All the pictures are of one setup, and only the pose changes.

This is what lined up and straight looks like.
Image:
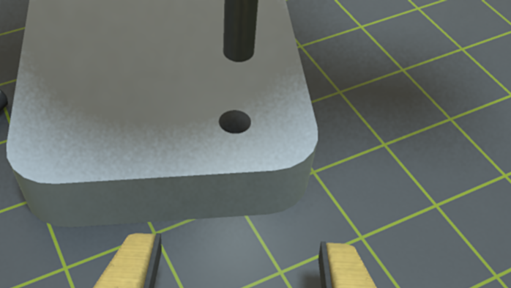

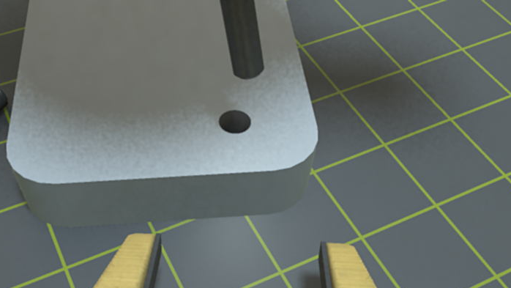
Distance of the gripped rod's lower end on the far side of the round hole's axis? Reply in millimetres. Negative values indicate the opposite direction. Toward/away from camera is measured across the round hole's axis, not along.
-3.5
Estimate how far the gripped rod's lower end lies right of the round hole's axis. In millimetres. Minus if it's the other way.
2.1
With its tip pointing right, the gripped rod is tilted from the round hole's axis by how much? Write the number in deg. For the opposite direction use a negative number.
12
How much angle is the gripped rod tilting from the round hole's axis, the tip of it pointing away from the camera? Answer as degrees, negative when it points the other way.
-14
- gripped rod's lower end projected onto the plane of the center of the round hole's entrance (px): (244, 135)
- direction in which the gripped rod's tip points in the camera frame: [0.19, 0.75, 0.63]

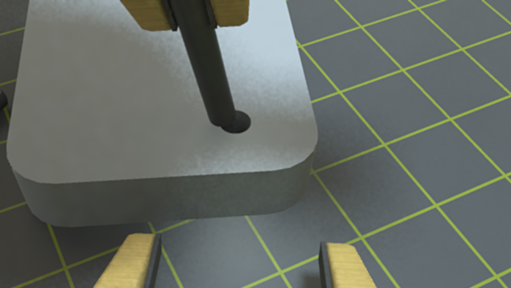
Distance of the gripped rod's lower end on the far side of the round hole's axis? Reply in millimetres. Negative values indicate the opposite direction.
-0.4
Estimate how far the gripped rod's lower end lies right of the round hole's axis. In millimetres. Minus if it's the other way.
-2.5
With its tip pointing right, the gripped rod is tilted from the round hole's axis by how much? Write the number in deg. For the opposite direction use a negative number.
10
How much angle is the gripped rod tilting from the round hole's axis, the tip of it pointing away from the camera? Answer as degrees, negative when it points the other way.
11
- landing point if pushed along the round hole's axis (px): (222, 122)
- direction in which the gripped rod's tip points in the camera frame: [0.17, 0.41, 0.90]

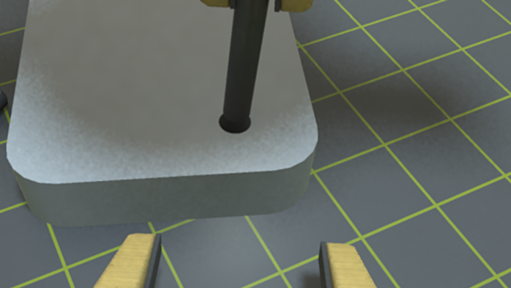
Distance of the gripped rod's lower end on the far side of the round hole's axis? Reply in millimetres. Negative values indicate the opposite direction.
1.7
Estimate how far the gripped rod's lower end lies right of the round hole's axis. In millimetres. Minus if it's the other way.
0.2
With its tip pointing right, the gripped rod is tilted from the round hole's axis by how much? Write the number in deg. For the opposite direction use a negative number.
-3
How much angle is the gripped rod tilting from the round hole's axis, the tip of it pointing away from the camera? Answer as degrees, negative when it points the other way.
3
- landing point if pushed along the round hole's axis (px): (236, 115)
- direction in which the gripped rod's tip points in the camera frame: [-0.06, 0.53, 0.85]

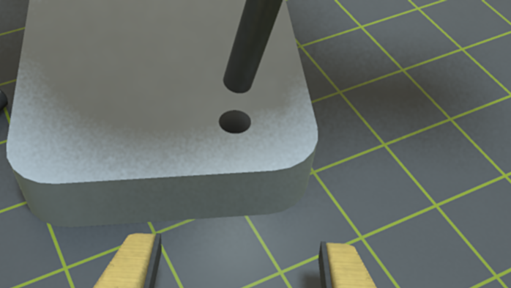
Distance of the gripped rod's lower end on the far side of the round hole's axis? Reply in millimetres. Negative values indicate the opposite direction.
0.0
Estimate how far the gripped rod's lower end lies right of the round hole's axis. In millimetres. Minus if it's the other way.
0.0
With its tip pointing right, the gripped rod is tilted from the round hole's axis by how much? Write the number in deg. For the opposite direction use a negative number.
-10
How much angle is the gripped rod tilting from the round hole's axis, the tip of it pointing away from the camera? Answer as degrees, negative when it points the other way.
7
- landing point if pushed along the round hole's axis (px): (234, 121)
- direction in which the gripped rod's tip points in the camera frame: [-0.18, 0.45, 0.87]

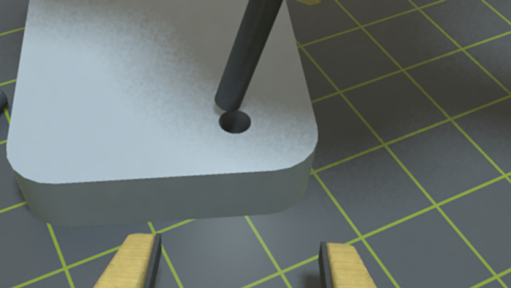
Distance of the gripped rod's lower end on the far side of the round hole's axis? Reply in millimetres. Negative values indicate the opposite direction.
3.2
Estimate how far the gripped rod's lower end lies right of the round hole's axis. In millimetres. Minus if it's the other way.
-1.9
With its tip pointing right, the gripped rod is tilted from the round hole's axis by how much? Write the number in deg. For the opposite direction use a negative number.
-15
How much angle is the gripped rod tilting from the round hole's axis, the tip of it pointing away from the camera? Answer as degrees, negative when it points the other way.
-4
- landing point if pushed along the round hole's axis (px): (226, 110)
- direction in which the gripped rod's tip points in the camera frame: [-0.26, 0.59, 0.76]

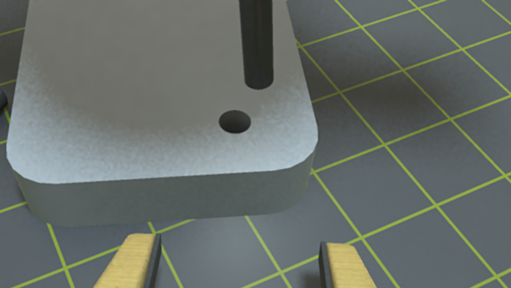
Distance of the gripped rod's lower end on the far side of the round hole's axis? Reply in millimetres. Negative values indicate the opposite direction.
1.3
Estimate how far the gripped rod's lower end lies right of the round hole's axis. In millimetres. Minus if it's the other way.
4.2
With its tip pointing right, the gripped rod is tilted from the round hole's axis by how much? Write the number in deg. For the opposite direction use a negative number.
6
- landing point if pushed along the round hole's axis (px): (255, 118)
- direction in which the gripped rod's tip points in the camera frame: [0.09, 0.58, 0.81]

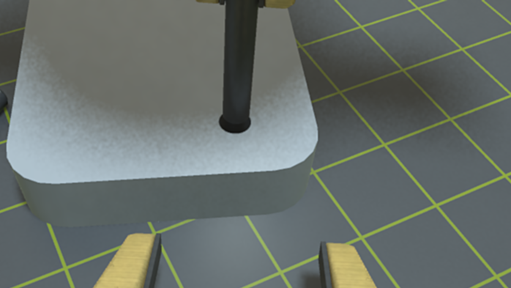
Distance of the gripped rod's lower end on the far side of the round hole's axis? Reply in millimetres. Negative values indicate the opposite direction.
1.4
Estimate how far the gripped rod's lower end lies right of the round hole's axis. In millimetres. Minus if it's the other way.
0.1
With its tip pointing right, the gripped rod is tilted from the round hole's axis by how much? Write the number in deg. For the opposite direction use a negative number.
0
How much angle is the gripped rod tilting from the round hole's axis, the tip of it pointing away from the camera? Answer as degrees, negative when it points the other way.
0
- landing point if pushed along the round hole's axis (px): (235, 116)
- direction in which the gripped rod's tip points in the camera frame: [-0.01, 0.57, 0.82]
